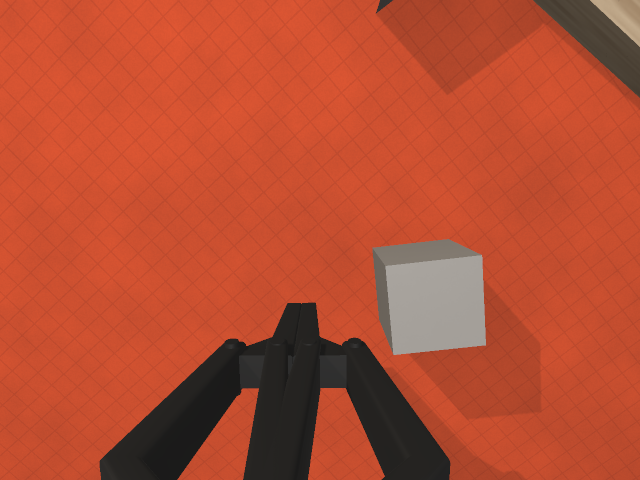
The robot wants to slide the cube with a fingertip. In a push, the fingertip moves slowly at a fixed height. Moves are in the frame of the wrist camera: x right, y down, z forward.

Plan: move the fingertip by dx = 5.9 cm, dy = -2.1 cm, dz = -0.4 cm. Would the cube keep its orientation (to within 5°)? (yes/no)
no
